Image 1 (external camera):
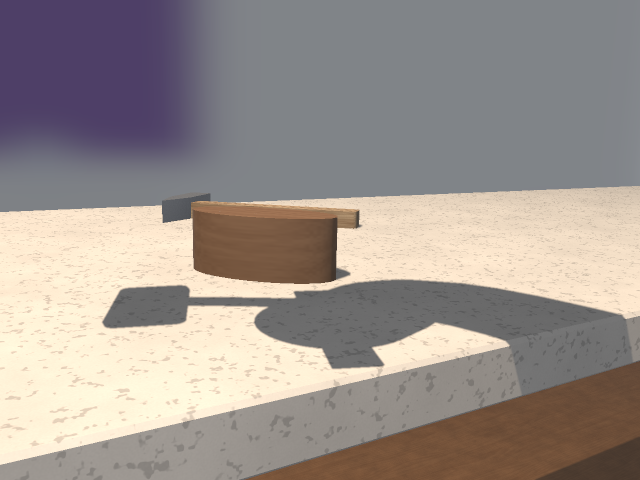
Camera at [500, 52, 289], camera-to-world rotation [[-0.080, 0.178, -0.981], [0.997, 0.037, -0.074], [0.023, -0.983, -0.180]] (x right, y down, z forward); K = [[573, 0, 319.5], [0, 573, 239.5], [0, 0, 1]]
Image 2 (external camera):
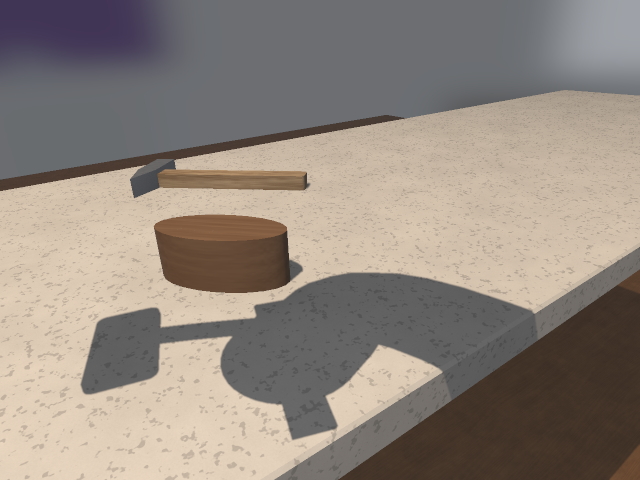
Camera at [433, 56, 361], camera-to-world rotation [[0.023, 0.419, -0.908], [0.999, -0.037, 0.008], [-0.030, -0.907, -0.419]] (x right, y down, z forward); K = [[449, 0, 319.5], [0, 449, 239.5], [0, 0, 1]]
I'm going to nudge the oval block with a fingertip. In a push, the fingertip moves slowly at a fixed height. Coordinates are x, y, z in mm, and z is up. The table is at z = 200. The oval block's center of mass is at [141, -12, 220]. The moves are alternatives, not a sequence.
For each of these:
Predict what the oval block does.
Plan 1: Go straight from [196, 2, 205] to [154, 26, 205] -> It slides, and turns counterclockwise by about 30° (seen from above).
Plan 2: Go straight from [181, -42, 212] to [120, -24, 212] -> It slides, and turns clockwise by about 50° (seen from above).
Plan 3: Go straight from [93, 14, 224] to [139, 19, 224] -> It slides, and turns clockwise by about 25° (seen from above).
